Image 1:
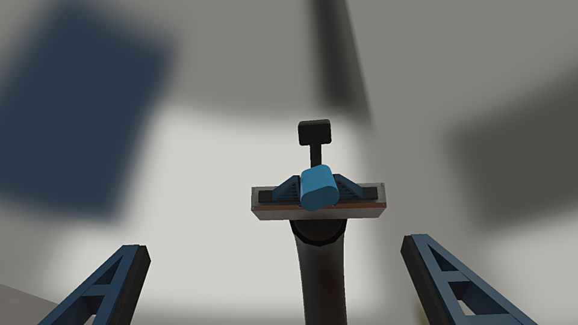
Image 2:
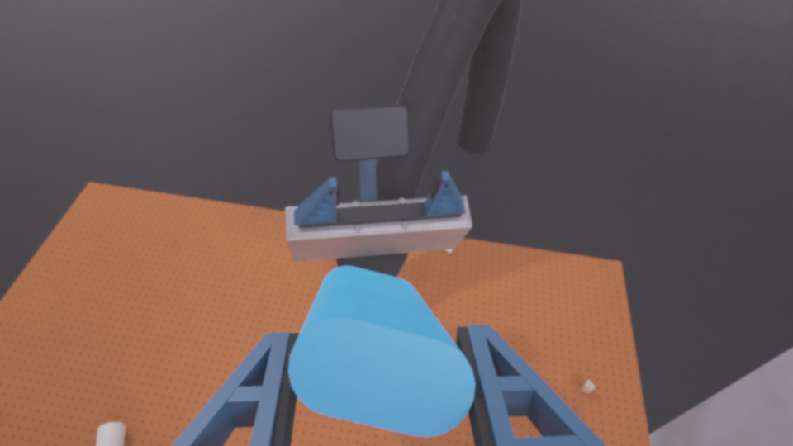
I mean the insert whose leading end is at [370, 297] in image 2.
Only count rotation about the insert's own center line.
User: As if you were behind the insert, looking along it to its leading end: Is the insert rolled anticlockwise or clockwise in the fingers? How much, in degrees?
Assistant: 16° clockwise
